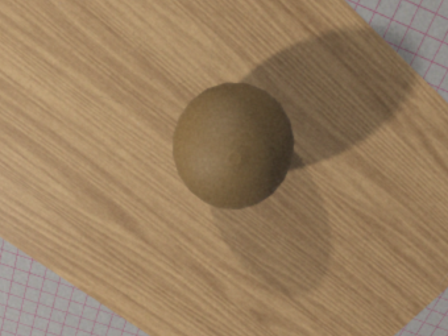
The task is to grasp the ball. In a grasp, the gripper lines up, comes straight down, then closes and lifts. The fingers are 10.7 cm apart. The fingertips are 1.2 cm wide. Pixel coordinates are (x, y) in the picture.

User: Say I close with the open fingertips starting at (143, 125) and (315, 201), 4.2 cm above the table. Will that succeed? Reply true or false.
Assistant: true
